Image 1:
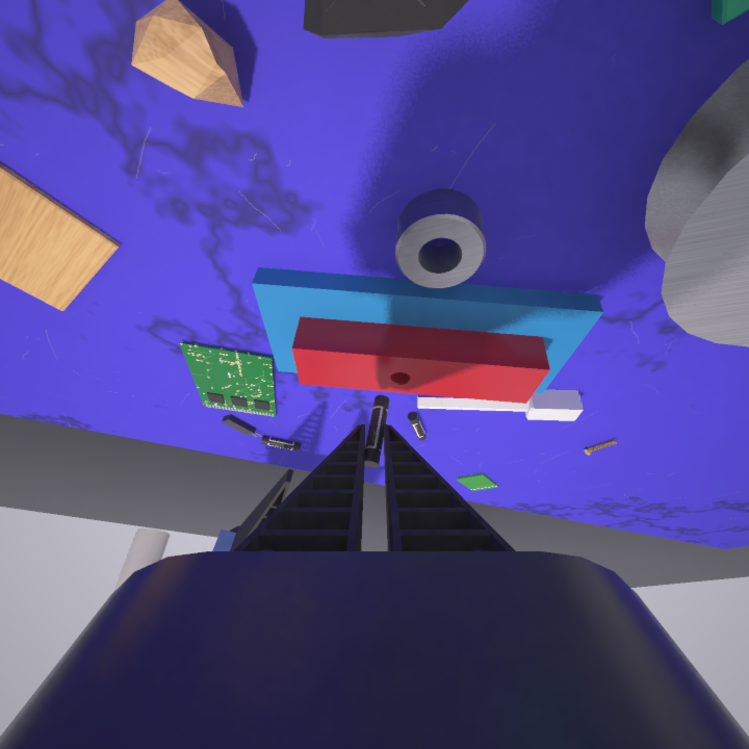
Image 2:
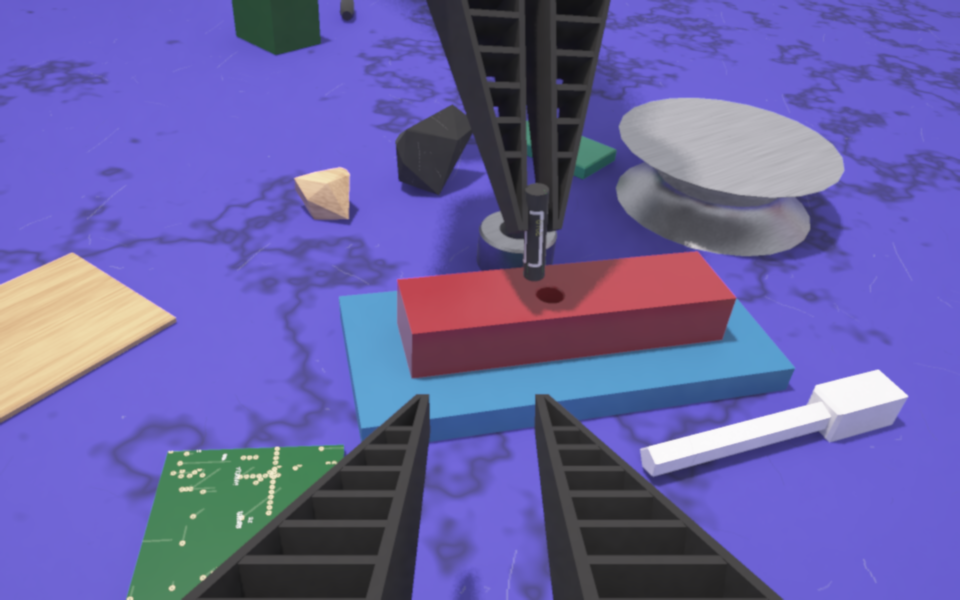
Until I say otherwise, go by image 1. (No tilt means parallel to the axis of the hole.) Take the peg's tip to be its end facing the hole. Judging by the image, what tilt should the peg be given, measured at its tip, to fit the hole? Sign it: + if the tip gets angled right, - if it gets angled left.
-5°

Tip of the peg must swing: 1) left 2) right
1

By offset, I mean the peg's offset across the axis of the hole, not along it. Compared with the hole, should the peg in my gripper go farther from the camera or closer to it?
It should go closer to the camera.

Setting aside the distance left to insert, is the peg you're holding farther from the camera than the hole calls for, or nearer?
Farther

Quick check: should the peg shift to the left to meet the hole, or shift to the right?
It should shift to the right.

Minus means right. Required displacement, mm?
-7.0 mm

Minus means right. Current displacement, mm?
7.0 mm
